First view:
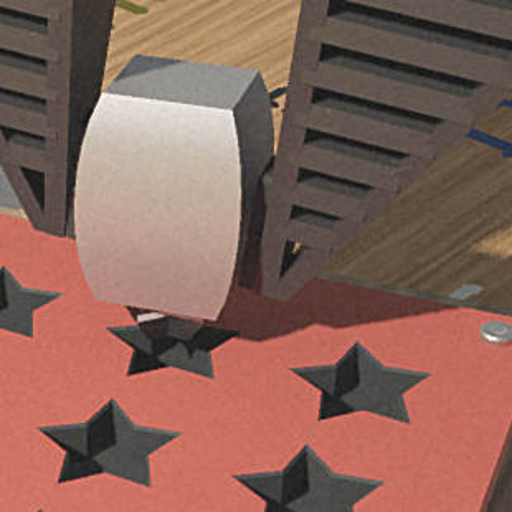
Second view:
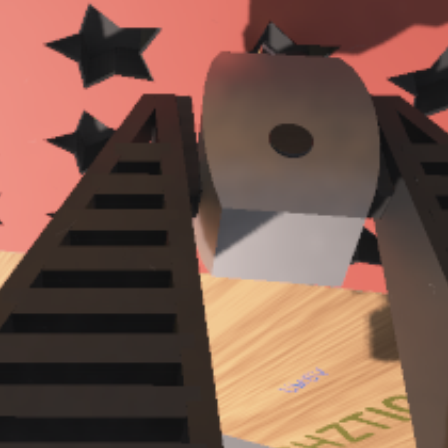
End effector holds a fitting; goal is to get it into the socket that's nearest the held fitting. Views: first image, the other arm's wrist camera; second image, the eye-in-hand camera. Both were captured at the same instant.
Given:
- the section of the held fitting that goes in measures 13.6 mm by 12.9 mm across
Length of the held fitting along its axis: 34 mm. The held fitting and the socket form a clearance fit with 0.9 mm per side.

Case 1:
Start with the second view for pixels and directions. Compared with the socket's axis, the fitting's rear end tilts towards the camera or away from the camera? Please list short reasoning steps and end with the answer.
Leading end at (270, 64)
30 mm back along its center line: (282, 225)
If it were straight, that would be at (280, 239)
The difference has a component of 12.7 px towards the camera
At about 4.45 px/mm, that's 12.7 / 4.45 = 2.9 mm
Its rear end leans asin(2.9 / 30) = 6° that way, so its leading end points away from the camera
Final answer: Towards
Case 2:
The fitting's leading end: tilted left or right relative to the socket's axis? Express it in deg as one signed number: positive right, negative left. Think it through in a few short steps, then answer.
Leading end at (270, 64)
30 mm back along its center line: (282, 225)
If it were straight, that would be at (280, 239)
The difference has a component of 3.2 px right
At about 8.43 px/mm, that's 3.2 / 8.43 = 0.4 mm
Its rear end leans asin(0.4 / 30) = 1° that way, so its leading end points left
Final answer: -1
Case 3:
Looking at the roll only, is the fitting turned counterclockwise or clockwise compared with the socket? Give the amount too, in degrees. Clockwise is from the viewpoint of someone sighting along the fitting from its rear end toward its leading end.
4 deg counterclockwise
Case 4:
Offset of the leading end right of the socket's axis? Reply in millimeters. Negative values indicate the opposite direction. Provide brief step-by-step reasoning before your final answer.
Leading end at (270, 64), socket at (277, 67)
Gap along the axis ≈ 1.1 mm
Pushed straight in, it lands at (270, 58)
Its miss has a component of 6.5 px left
Scale that way ≈ 6.94 px/mm
Offset = 6.5 / 6.94 = 0.9 mm
Final answer: -0.9
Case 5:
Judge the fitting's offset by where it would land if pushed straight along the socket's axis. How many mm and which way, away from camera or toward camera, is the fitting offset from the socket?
2.1 mm toward the camera.
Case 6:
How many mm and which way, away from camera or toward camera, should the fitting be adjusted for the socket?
2.1 mm away from the camera.
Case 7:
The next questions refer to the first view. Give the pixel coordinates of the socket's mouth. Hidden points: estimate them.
(172, 342)
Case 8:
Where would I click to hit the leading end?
(167, 326)
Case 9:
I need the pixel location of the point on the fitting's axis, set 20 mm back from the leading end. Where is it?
(175, 186)
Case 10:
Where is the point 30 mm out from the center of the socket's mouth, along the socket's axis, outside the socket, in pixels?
(180, 136)
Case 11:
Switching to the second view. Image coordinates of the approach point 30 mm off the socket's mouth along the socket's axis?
(288, 240)
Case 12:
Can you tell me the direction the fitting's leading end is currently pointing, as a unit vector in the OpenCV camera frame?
[0.11, -0.70, 0.70]
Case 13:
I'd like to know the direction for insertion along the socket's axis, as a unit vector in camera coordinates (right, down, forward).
[0.11, -0.77, 0.63]
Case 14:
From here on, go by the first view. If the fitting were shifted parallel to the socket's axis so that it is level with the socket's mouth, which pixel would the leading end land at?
(166, 333)
